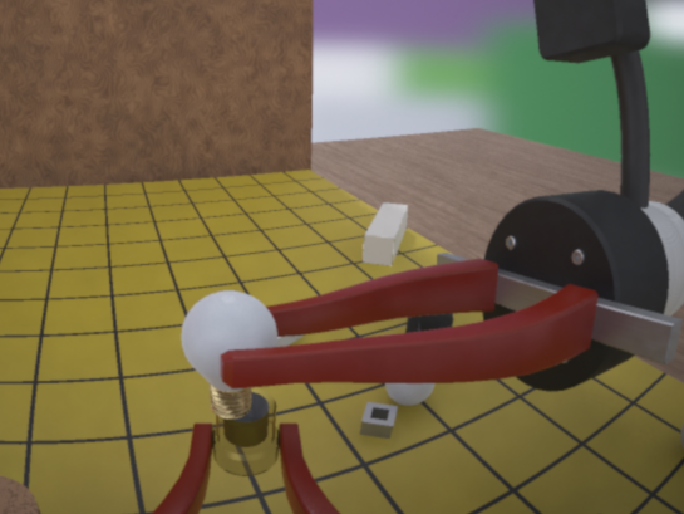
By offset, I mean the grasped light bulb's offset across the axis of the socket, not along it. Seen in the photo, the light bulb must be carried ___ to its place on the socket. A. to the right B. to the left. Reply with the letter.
A
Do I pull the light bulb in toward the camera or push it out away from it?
Push it out away from the camera, 1.0 mm.
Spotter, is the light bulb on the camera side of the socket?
Yes
